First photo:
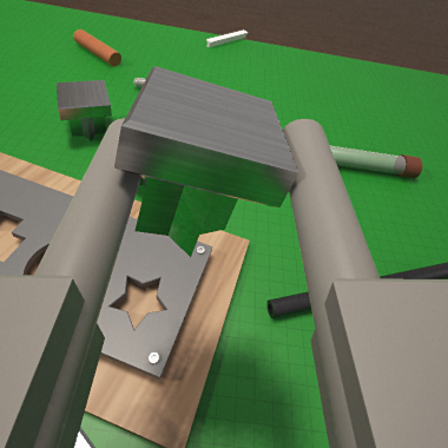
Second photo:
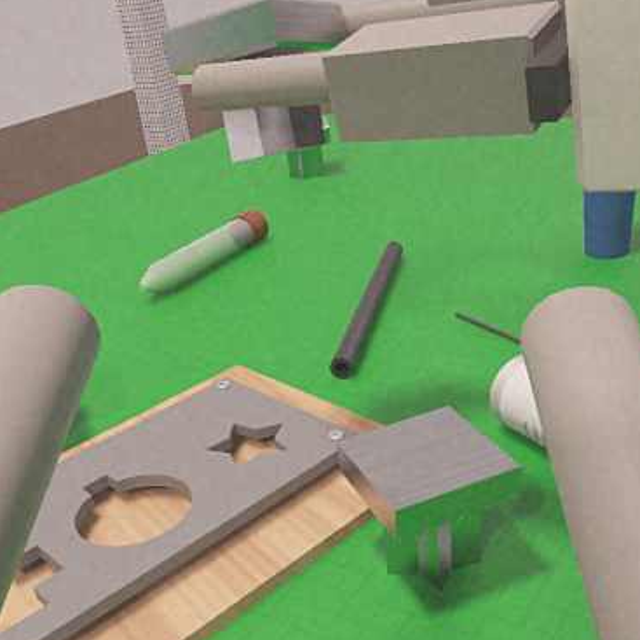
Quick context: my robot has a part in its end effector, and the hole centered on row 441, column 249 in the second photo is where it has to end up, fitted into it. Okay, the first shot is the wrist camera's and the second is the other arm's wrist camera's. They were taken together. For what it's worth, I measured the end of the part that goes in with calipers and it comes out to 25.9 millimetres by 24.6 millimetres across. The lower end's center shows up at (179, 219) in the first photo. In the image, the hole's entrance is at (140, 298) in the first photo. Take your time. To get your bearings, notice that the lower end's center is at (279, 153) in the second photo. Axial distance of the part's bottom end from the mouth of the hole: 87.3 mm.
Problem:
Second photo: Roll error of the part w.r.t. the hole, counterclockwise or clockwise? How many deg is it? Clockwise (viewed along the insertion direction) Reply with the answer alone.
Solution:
counterclockwise, 17°
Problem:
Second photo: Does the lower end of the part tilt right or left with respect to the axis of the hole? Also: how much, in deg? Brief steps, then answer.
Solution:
Lower end at (279, 153)
30 mm back along its center line: (256, 37)
If it were straight, that would be at (263, 35)
The difference has a component of 5.2 px left
At about 3.82 px/mm, that's 5.2 / 3.82 = 1.4 mm
Its rear end leans asin(1.4 / 30) = 3° that way, so its lower end points right
=> right, 3°
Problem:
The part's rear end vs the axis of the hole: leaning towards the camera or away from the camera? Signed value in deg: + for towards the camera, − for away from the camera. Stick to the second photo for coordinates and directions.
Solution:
-14
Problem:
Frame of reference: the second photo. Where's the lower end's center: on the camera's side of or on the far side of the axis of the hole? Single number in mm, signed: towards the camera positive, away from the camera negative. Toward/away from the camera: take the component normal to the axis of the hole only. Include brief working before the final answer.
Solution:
The second photo: lower end at (279, 153), hole at (249, 441)
The first photo: lower end at (179, 219), hole at (140, 298)
Let g be the gap along the axis, d the offset away from the second photo's camera, and s the offset to the right in the second photo
s ≈ 22.3 mm
In the second photo it looks 76.1 mm out along the axis: 0.86 g + 0.52 d - 0.02 s = 76.1
In the first photo it looks 12.0 mm across the axis (right is positive): 0.93 d + 0.38 s = 12.0
Solving: g = 86.7 mm, d = 3.8 mm
=> -3.8
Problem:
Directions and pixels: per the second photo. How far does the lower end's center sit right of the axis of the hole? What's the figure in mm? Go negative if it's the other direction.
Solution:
+22.3
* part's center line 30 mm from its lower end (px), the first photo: (209, 128)
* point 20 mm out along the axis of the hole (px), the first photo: (138, 278)
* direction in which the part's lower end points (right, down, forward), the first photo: [-0.31, 0.80, 0.51]
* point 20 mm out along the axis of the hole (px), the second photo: (239, 386)
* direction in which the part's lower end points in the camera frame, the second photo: [0.18, 0.94, 0.27]
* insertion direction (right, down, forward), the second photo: [0.11, 0.86, 0.49]
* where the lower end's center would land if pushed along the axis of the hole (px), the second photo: (316, 424)
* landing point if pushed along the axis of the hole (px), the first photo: (169, 334)
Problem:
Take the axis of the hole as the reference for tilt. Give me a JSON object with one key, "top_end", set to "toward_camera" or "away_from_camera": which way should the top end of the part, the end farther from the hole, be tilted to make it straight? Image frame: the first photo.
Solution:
{"top_end": "toward_camera"}
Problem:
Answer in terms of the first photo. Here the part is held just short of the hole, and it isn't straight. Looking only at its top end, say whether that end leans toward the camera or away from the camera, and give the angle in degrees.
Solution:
Away from the camera, 9°
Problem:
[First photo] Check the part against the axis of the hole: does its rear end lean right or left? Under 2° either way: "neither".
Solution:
right
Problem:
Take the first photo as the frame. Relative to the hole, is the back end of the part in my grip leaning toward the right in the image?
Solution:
Yes
